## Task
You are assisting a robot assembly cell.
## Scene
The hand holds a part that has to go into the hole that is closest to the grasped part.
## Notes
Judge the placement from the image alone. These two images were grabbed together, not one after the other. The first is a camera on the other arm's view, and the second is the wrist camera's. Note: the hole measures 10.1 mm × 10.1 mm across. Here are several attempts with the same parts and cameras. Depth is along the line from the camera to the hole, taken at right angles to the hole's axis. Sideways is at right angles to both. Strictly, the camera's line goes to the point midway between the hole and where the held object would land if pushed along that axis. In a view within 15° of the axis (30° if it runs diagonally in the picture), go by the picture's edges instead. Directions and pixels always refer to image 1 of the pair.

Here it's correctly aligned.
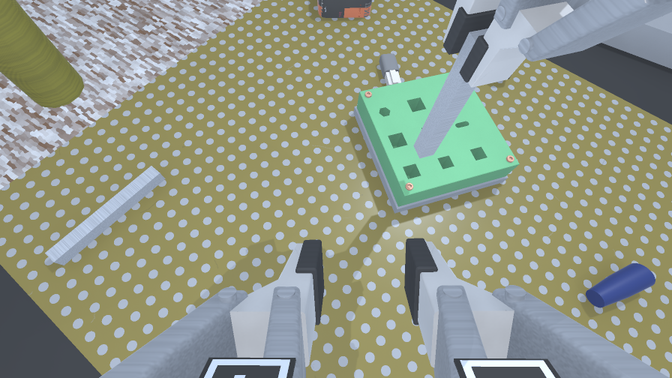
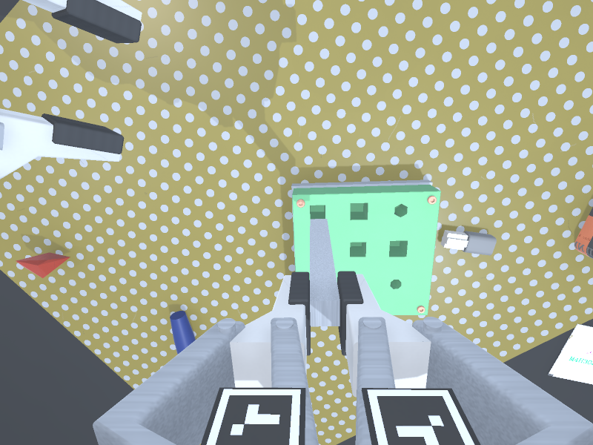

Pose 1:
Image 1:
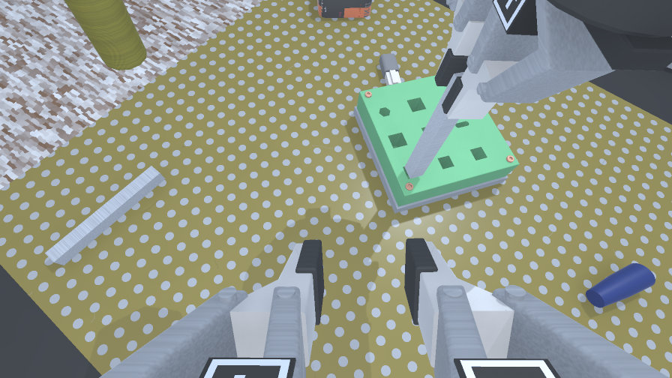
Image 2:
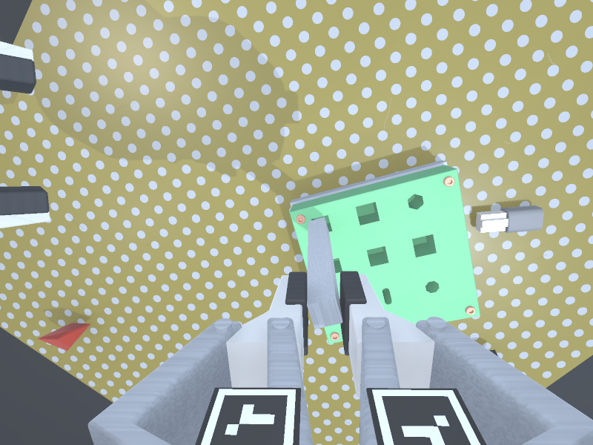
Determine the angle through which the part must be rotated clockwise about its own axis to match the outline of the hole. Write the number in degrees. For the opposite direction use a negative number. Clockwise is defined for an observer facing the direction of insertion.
0

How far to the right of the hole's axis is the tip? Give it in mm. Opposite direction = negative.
+1
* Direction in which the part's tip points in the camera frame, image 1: [-0.09, 0.46, 0.88]
